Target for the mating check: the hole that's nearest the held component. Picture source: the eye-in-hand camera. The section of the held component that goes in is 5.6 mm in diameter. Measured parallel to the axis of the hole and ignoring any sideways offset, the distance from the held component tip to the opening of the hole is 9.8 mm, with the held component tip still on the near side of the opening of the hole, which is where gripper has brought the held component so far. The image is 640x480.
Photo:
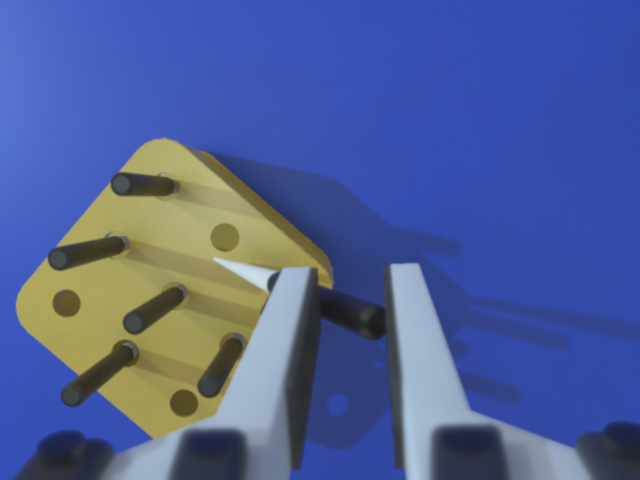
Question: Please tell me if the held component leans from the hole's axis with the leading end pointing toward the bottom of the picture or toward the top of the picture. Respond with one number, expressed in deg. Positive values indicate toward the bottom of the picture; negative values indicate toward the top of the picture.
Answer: -1
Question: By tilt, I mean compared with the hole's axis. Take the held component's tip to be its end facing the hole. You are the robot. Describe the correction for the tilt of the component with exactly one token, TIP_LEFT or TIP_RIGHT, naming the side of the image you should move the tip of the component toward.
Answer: TIP_RIGHT
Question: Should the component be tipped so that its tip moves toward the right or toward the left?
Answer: Its tip should move toward the right.
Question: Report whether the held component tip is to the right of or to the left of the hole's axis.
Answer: left
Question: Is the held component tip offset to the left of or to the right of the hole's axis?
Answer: left
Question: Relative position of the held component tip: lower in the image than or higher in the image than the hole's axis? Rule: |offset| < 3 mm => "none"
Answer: lower
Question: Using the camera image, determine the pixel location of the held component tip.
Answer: (215, 259)
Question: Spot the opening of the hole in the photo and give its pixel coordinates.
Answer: (225, 237)
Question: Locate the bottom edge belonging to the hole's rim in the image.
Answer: (225, 251)
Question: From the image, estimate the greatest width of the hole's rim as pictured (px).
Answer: 29 px
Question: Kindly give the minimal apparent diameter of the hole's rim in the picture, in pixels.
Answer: 28 px
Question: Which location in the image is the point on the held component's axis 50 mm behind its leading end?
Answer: (273, 282)
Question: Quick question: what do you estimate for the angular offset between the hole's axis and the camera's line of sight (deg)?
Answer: 9°
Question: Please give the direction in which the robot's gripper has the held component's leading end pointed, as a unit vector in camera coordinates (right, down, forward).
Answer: [-0.39, -0.08, 0.92]
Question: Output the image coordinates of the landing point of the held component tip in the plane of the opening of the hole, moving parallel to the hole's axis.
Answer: (220, 256)
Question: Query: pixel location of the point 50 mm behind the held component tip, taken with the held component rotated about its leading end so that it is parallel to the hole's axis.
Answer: (180, 279)
